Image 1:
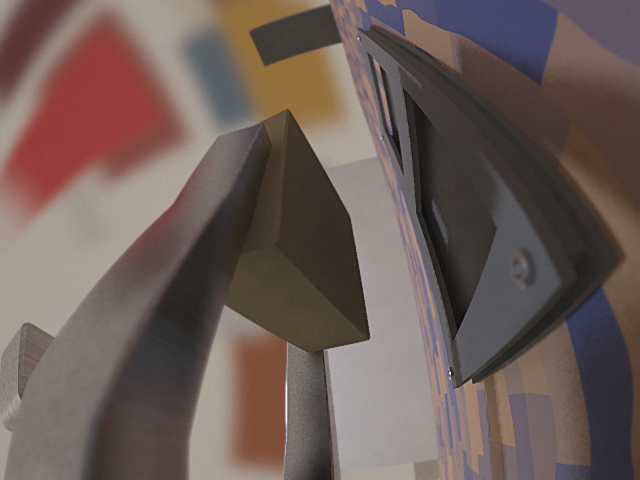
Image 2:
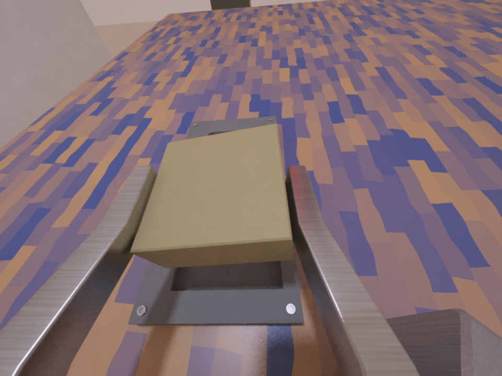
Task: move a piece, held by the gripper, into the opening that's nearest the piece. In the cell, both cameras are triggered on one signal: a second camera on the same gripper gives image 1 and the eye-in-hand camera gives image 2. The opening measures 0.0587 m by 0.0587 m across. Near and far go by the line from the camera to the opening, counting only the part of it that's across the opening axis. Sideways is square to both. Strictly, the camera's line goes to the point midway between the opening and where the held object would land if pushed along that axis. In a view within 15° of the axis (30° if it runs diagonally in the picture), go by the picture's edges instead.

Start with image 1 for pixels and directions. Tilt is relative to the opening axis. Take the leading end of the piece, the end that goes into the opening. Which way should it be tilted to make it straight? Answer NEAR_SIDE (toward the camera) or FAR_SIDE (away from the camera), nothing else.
FAR_SIDE

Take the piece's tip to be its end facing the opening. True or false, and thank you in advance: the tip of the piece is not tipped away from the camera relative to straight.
True

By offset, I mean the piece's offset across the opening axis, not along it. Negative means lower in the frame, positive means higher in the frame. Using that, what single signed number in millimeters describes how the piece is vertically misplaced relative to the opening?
+4.6 mm

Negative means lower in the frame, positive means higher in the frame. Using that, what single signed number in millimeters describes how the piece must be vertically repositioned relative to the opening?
-4.6 mm

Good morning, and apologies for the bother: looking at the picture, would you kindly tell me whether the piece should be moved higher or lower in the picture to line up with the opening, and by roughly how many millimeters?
Lower, by 4.6 mm

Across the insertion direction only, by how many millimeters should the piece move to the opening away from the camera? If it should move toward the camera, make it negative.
+3.1 mm

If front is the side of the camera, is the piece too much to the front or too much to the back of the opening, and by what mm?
Too much to the front, 3.1 mm.

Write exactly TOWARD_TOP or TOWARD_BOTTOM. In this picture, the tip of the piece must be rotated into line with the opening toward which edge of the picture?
TOWARD_BOTTOM
